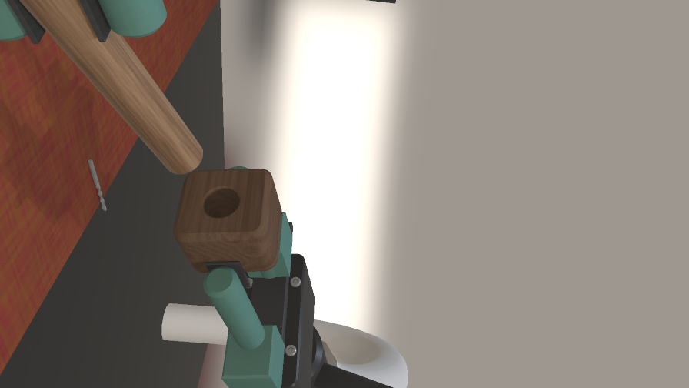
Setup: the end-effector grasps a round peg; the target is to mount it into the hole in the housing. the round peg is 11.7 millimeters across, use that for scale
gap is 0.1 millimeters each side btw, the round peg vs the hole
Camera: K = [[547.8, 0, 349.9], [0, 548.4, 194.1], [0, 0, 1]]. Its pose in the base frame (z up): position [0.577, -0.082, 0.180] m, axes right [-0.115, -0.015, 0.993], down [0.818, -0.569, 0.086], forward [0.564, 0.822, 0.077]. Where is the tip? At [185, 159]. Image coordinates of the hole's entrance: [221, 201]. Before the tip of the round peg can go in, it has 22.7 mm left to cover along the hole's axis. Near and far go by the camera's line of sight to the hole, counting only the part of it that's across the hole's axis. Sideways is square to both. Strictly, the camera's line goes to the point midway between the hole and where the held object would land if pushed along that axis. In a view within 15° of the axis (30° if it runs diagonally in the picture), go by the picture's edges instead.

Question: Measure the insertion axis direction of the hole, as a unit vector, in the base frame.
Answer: [0.93, 0.34, 0.17]
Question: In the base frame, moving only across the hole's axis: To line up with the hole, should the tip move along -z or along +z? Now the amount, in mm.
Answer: +z, 4.7 mm
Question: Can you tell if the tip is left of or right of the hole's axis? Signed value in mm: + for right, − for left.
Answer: -4.4
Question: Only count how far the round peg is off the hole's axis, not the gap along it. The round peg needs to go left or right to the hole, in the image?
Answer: Right
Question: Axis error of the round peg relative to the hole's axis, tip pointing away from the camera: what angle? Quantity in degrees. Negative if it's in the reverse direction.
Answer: 5
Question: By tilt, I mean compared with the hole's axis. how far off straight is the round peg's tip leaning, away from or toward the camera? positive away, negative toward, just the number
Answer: +5°
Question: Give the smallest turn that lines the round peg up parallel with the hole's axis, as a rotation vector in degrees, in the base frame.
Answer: [0, 5, -8]
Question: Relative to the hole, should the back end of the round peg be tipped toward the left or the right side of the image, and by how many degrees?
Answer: Toward the right side, 8 degrees
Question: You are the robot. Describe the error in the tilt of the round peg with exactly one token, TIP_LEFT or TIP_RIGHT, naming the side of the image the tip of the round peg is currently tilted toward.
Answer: TIP_RIGHT
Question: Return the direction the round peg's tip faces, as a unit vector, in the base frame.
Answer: [0.85, 0.46, 0.25]
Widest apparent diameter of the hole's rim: 37 px
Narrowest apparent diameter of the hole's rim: 28 px
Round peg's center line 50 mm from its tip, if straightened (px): [117, 16]
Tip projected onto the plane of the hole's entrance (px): [206, 202]
